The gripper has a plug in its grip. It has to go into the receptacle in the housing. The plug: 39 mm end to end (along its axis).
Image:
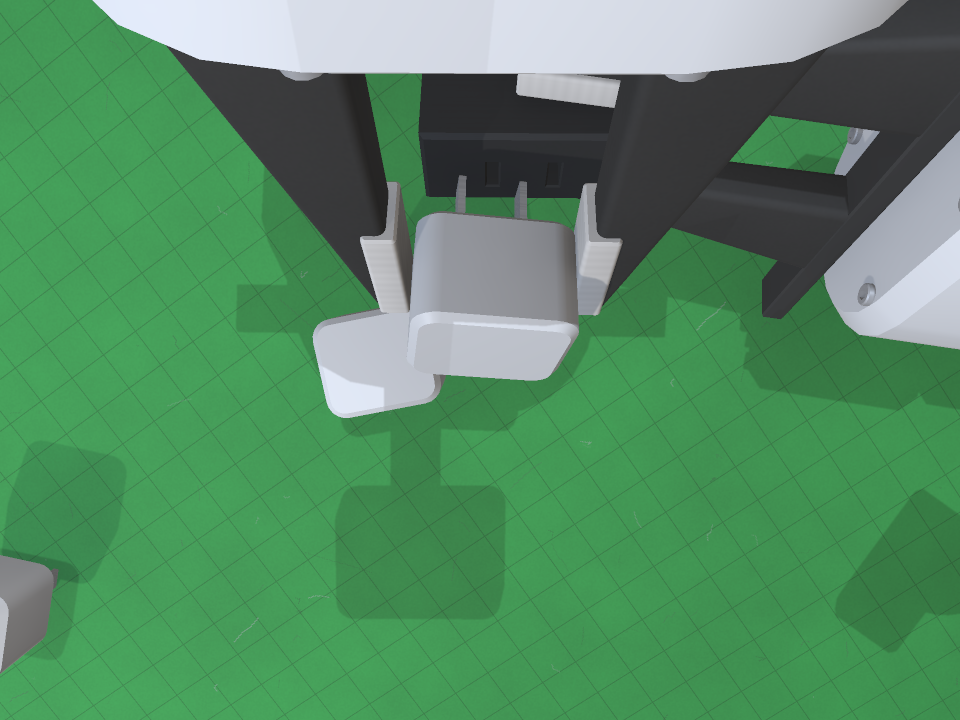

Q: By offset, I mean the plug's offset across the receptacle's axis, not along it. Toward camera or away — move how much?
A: 3 mm toward the camera.
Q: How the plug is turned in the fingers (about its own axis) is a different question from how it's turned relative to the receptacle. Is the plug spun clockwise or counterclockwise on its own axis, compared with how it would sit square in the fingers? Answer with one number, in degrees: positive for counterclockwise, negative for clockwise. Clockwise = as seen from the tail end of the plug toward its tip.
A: -8
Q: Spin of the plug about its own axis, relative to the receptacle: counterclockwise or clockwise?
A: Clockwise
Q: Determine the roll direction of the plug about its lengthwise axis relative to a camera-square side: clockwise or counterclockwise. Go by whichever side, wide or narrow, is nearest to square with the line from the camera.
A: Clockwise
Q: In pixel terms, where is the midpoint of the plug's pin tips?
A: (490, 186)
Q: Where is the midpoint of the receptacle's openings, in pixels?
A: (523, 175)
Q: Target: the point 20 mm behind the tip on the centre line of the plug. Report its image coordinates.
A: (489, 268)
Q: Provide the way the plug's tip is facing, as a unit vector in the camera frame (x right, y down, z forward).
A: [0.02, -0.92, 0.39]
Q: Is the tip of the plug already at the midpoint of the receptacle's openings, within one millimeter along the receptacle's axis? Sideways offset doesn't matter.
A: Yes
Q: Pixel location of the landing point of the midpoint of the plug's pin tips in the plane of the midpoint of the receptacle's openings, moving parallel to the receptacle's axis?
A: (490, 186)
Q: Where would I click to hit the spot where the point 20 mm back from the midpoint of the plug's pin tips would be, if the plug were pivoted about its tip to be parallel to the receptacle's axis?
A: (489, 268)
